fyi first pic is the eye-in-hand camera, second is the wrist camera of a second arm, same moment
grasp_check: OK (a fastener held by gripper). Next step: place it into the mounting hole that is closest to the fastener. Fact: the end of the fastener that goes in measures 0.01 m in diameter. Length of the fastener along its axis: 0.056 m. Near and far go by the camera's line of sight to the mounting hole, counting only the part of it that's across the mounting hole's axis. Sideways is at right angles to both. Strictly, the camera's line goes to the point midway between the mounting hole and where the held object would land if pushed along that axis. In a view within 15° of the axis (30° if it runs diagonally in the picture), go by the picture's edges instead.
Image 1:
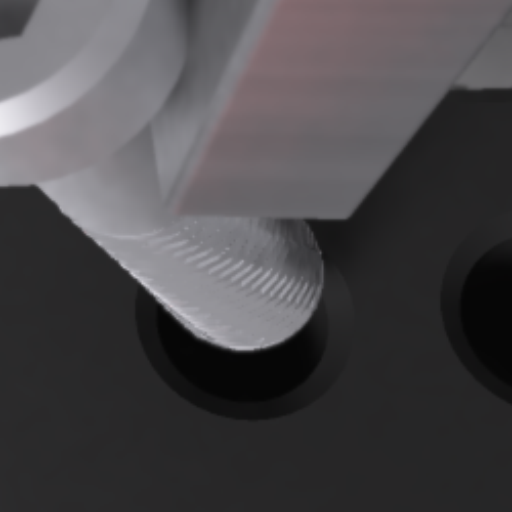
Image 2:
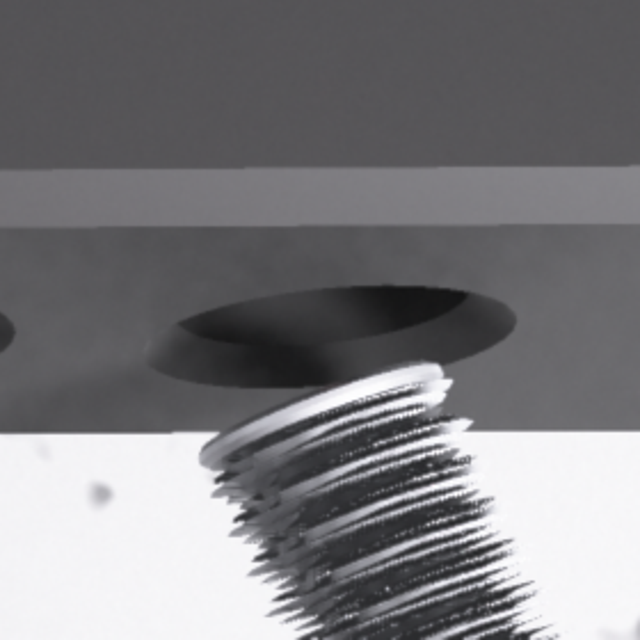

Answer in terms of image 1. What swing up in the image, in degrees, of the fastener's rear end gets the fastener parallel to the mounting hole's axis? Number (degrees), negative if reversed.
-1.2

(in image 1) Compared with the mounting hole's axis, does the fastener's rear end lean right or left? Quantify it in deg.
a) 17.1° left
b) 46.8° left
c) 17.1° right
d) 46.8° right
a

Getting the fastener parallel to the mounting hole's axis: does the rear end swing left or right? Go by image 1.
Right

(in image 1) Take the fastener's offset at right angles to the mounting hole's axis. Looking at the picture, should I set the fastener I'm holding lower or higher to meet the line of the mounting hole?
lower

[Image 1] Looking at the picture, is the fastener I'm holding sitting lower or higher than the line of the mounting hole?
higher

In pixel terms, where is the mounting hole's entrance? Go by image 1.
(243, 315)

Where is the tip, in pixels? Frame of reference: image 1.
(245, 276)

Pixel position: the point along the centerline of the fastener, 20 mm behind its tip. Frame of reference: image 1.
(169, 190)

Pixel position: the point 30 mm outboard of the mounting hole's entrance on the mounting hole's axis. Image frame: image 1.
(303, 181)

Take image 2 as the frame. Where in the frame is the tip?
(314, 407)

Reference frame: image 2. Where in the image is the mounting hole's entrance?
(326, 340)

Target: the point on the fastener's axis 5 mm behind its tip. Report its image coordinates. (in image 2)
(373, 532)

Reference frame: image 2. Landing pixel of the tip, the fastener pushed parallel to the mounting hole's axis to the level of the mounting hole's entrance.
(305, 356)

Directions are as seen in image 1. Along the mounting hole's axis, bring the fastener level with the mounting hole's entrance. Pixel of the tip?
(242, 284)
